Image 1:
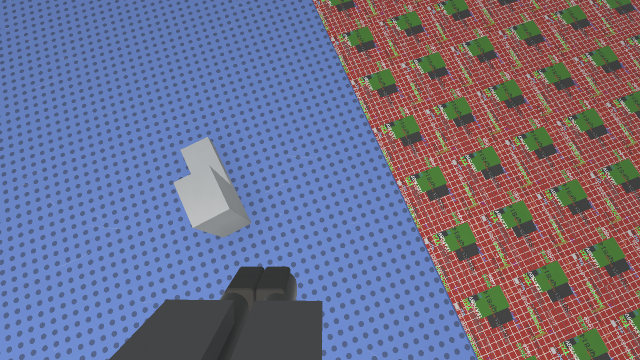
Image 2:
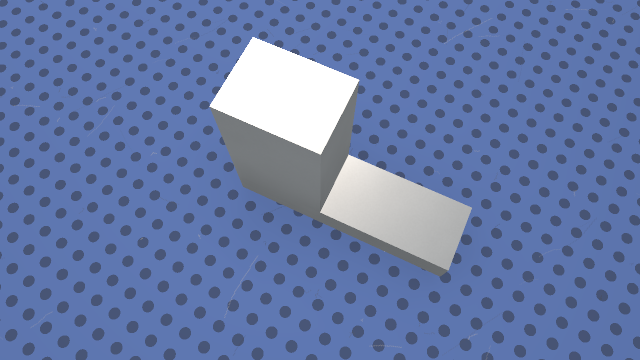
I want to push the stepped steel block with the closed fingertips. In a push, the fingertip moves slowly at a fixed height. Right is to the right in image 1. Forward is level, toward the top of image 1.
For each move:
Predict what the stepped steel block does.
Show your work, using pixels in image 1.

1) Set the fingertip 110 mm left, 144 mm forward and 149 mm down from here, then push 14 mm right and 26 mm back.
Center of mass: (214, 196)
Path: (190, 131) to (201, 155)
The line of the push goes through the center of mass.
That leaves almost no lever to turn it.
Answer: It slides along with almost no turn.
